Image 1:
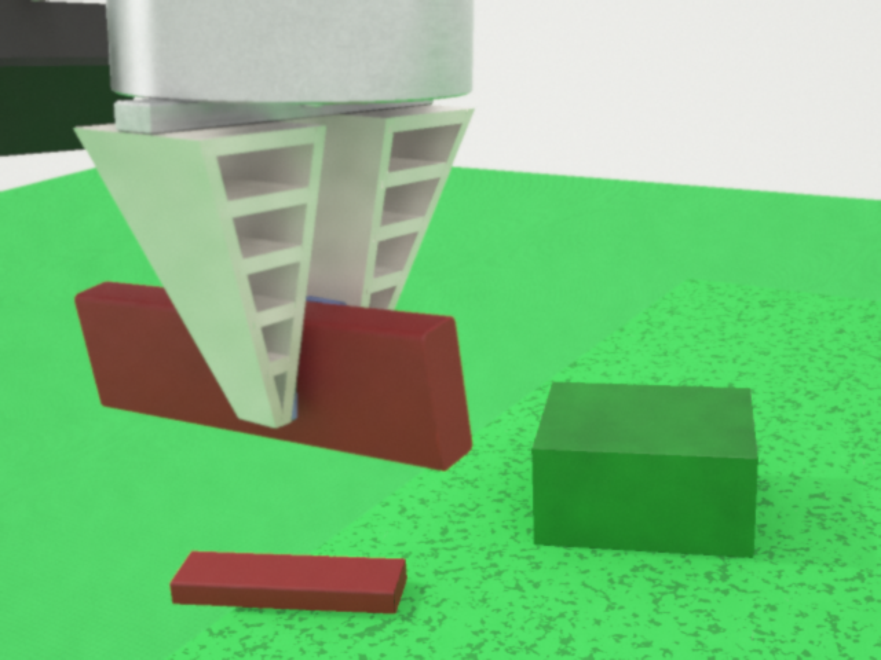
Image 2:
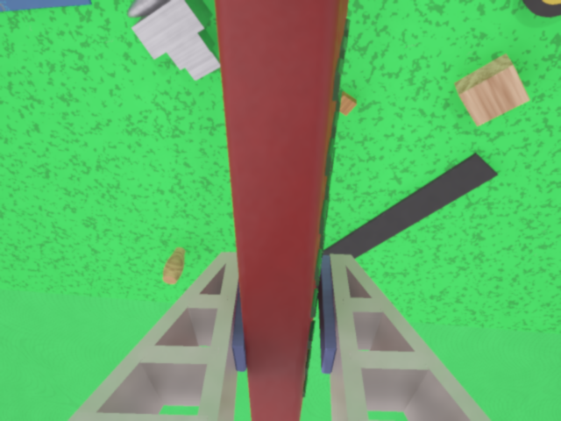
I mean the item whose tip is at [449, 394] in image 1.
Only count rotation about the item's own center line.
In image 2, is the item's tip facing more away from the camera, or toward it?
Away
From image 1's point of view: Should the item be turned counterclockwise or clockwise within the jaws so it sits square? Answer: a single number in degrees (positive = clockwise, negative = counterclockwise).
8.9
